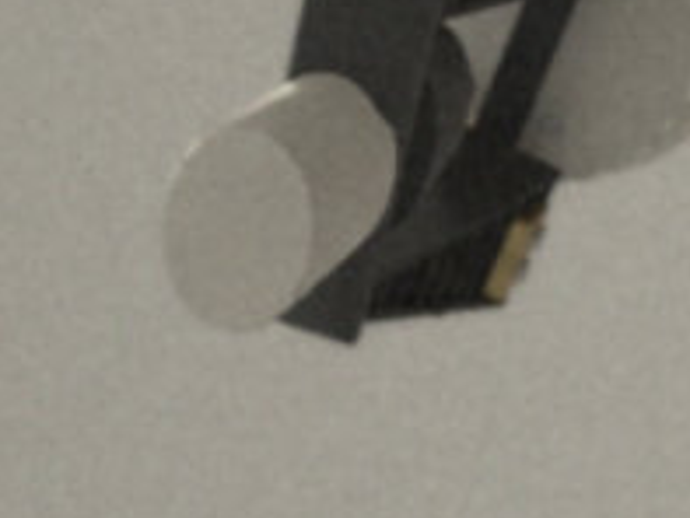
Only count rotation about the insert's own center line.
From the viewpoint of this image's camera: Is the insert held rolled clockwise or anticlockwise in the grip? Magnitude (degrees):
Anticlockwise, 7°
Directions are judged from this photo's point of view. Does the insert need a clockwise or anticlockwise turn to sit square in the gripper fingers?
Clockwise
